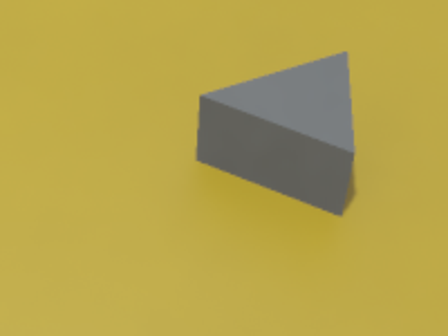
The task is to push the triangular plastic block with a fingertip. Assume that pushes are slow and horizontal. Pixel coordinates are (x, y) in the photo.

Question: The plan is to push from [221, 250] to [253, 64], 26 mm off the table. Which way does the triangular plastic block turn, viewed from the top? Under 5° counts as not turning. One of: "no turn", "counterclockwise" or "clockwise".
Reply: clockwise
